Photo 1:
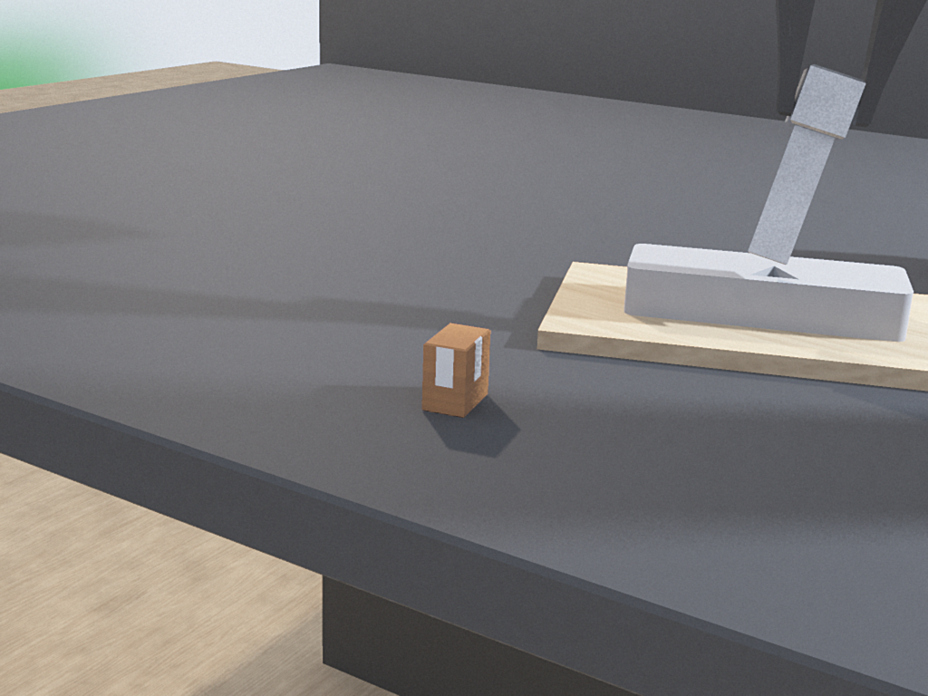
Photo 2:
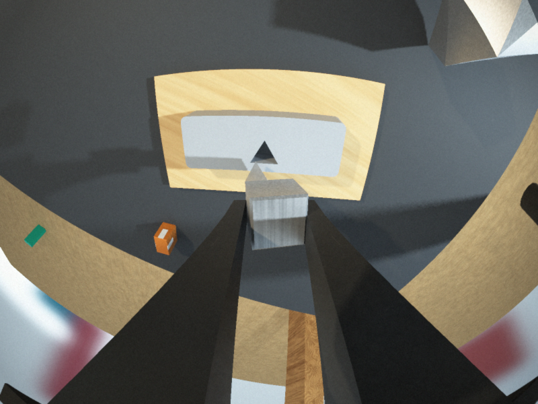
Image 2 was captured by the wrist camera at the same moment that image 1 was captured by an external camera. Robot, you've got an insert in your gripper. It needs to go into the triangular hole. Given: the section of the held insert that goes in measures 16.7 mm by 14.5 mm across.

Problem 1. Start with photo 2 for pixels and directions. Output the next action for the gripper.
Tilt the insert's rear end 10.6 degrees to the left and 16.2 degrees further from the camera, pivoting on its tip. Move the insert 2 mm to the right and 11 mm nearer to the camera. Then slide it straight in.
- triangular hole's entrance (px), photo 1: (774, 273)
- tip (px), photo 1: (766, 258)
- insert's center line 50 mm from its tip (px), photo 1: (809, 142)
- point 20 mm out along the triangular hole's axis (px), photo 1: (780, 227)
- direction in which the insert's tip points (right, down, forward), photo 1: [-0.32, 0.93, 0.16]
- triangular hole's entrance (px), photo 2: (264, 156)
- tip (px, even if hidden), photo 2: (256, 174)
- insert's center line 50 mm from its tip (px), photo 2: (267, 198)
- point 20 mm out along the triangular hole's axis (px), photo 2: (261, 167)
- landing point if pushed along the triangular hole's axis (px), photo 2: (257, 169)
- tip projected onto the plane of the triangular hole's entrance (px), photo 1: (763, 279)
